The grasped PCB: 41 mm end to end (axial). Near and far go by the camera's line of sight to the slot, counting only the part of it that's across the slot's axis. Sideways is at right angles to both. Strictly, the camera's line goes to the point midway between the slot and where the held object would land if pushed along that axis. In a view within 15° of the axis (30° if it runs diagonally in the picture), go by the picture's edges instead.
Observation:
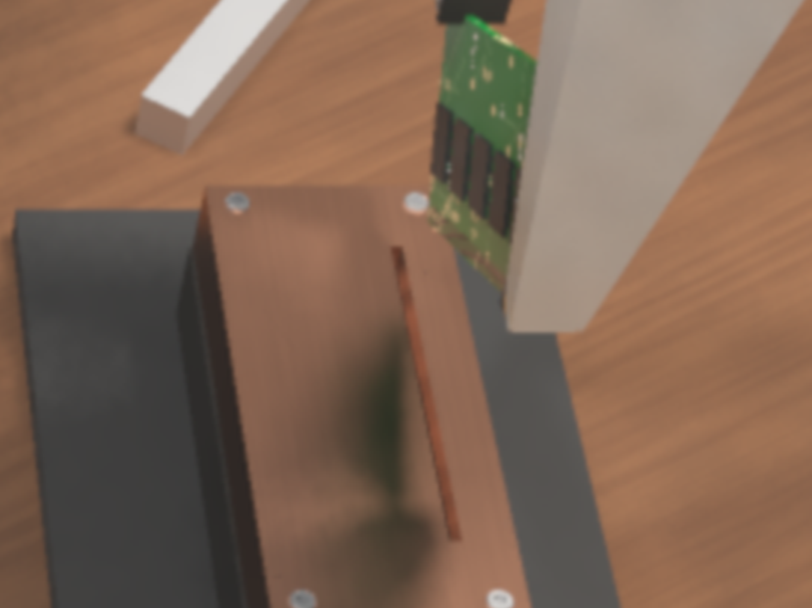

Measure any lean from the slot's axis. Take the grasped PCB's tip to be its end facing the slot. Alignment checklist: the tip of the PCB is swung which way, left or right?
right
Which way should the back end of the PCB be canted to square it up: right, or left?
It should be canted right.
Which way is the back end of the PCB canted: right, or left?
It's canted left.
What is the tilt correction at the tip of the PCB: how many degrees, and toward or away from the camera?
31.6° away from the camera
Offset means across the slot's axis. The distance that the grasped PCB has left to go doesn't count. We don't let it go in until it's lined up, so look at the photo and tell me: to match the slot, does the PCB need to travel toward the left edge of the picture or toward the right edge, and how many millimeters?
Toward the left edge, 3.2 mm
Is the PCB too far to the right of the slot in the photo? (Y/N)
Y
